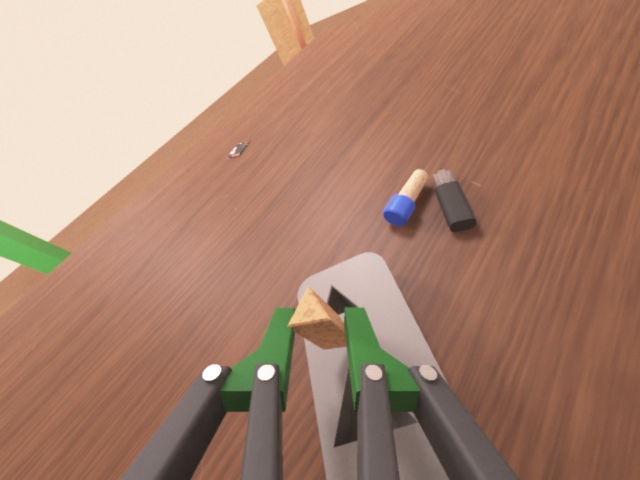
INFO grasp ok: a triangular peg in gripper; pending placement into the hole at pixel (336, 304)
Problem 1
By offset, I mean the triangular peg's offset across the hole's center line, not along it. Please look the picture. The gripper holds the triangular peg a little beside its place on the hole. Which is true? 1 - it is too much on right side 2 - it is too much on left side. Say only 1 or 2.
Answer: 1
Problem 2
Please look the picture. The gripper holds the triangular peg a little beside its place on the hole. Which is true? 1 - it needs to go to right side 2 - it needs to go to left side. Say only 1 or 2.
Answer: 2
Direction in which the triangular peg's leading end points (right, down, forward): [0.40, 0.57, 0.71]
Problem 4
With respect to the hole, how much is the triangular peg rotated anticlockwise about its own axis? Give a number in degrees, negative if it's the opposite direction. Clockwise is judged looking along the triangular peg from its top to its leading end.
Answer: -12
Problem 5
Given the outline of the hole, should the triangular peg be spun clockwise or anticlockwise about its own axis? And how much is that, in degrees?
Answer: Anticlockwise, 12°
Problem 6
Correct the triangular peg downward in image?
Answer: No
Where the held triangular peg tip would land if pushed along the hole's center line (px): (347, 342)
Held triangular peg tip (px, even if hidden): (340, 336)
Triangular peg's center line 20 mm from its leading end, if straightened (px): (324, 323)
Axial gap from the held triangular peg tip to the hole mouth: 10.3 mm
